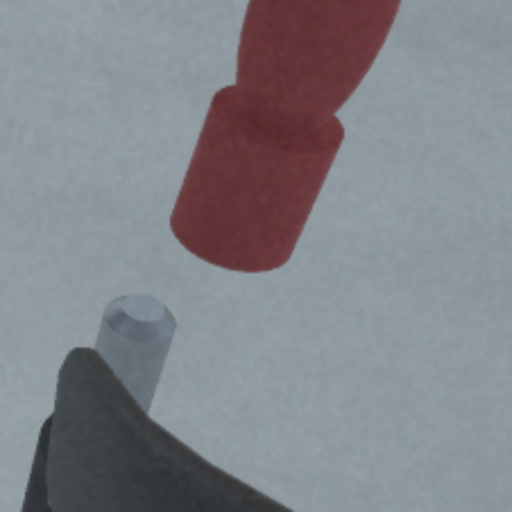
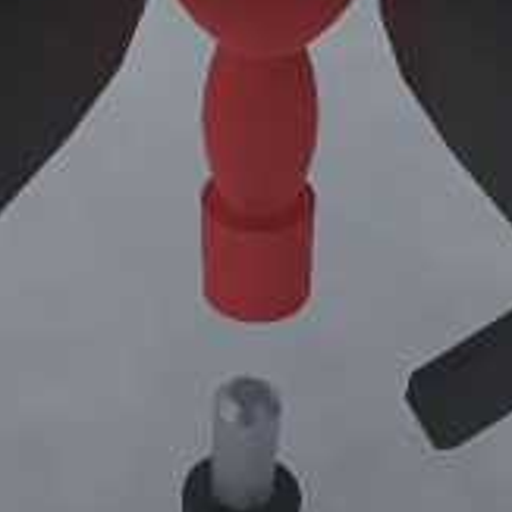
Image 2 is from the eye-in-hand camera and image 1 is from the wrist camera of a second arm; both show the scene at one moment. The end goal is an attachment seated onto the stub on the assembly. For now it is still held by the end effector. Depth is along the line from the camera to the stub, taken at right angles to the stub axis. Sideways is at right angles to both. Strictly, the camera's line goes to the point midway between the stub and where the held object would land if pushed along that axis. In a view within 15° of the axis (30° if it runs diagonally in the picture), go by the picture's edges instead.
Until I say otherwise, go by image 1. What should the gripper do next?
Swing the attachment's top 3 degrees left and 2 degrees closer to the camera, pivoting on its bottom. Shift the attachment 5.8 mm left. Then push it straight on.

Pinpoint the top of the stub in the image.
(143, 307)

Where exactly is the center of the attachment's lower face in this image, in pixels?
(229, 236)

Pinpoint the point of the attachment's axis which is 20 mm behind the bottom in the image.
(306, 44)

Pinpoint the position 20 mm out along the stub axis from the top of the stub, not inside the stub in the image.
(191, 142)

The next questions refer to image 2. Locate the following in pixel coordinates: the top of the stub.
(248, 392)

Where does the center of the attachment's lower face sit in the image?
(256, 288)

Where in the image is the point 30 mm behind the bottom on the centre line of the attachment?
(261, 58)

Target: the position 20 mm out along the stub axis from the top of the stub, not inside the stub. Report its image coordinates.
(257, 270)

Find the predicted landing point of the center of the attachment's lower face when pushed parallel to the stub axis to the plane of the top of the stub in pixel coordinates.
(251, 354)

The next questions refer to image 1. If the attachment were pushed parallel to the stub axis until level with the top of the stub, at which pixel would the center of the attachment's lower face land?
(199, 325)
